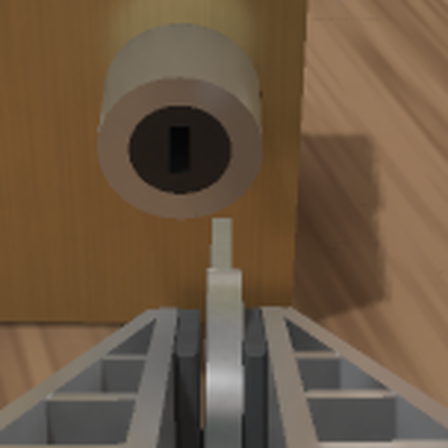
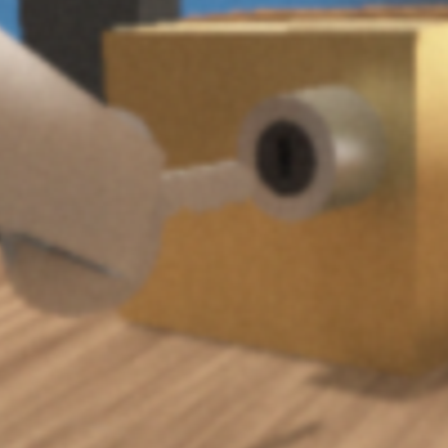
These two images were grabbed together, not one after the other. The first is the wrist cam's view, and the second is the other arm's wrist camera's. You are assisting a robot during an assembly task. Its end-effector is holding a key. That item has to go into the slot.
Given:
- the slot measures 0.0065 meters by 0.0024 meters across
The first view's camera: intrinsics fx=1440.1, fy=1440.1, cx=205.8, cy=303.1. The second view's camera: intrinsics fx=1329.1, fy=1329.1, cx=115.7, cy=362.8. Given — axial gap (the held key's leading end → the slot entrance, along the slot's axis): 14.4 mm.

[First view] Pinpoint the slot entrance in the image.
x=180, y=150
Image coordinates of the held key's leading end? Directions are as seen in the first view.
x=220, y=227
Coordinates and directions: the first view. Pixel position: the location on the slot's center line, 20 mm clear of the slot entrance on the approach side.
x=176, y=249
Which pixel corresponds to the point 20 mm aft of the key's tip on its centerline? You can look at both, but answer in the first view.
x=220, y=337
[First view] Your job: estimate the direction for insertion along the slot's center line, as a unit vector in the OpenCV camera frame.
[0.00, -0.61, 0.79]
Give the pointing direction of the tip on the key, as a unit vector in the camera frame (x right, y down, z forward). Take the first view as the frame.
[0.01, -0.58, 0.81]
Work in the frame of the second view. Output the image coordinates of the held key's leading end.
x=250, y=181
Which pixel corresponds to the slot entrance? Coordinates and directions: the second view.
x=285, y=159
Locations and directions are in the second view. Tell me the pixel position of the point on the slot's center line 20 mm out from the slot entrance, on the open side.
x=199, y=178
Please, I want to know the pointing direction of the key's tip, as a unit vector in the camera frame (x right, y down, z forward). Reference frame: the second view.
[0.70, -0.21, 0.68]
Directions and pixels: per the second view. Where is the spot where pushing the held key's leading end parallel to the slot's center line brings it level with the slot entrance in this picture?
x=310, y=167
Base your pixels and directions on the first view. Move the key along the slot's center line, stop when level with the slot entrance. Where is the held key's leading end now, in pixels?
x=220, y=157
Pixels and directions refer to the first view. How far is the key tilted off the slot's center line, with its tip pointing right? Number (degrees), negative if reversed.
0
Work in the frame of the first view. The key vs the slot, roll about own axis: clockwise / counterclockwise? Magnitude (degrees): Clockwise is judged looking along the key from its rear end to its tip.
1 deg clockwise
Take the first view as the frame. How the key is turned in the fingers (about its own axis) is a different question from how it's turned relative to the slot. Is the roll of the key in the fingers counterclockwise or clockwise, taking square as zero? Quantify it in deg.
2 deg clockwise
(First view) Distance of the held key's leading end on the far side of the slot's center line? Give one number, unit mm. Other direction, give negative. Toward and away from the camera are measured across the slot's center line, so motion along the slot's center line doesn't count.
1
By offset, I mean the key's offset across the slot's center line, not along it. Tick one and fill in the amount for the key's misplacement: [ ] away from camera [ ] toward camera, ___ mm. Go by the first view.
Away from camera, 1 mm
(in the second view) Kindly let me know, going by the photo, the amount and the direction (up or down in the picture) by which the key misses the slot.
Down, 2 mm
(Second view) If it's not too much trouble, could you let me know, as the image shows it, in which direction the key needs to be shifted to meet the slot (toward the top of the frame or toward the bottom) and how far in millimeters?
Toward the top of the frame, 2 mm
